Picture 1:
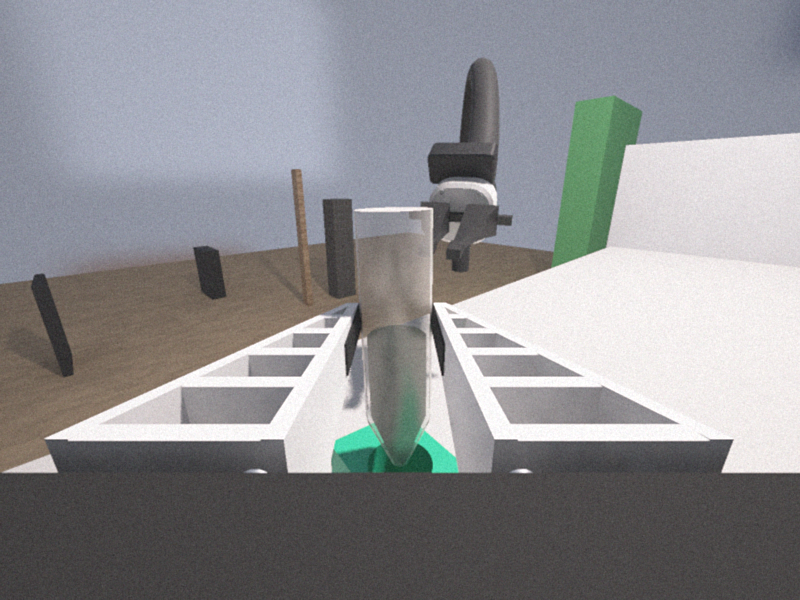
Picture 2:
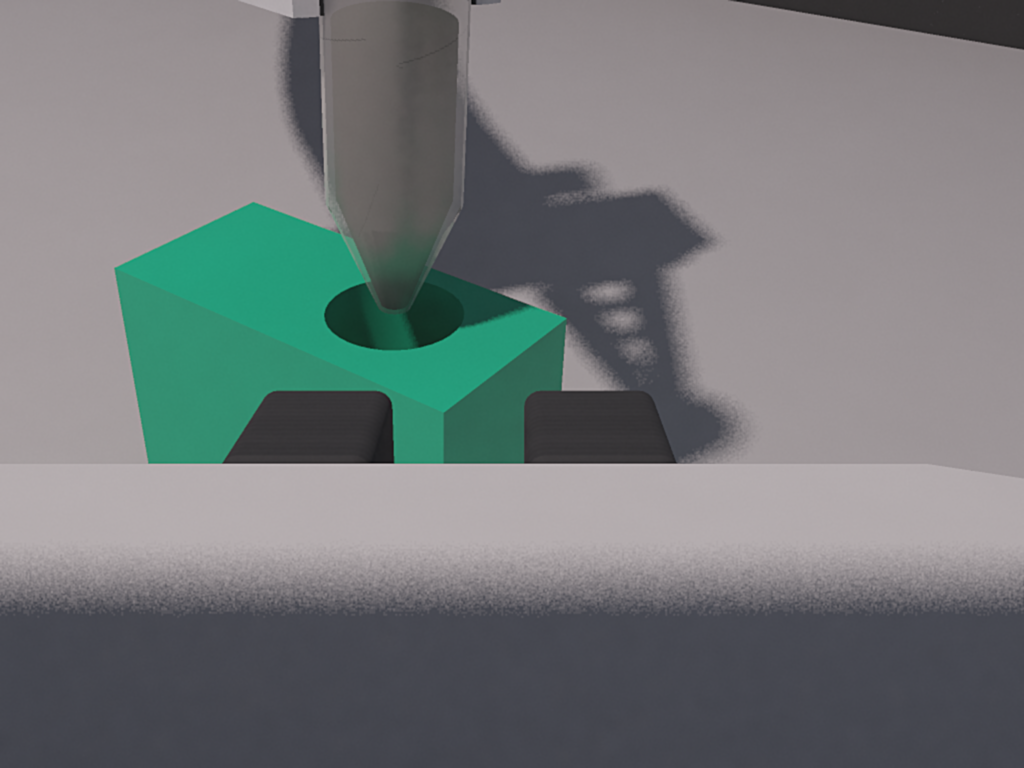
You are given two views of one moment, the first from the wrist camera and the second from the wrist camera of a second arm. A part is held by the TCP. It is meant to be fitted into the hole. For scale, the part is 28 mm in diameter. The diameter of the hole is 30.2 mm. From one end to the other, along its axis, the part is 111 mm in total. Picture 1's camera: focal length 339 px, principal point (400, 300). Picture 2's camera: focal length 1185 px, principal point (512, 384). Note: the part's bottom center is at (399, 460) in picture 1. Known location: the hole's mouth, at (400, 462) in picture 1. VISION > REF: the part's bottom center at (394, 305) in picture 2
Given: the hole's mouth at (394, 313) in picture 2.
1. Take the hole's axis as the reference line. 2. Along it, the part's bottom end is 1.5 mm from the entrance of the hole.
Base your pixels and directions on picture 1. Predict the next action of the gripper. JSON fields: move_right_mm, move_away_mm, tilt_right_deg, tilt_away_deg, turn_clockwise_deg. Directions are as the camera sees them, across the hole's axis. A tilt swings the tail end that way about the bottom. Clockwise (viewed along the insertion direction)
{"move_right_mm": 0.1, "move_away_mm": 0.4, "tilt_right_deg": 1, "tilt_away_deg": -1, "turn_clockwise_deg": 0}
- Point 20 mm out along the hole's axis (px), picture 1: (400, 426)
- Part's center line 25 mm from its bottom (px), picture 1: (398, 414)
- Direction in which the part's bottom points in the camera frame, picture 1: [0.02, 0.95, 0.30]
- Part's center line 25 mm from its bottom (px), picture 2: (394, 200)
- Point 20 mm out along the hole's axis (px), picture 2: (392, 229)
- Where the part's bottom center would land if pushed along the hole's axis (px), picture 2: (394, 311)
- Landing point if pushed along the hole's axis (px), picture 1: (399, 463)
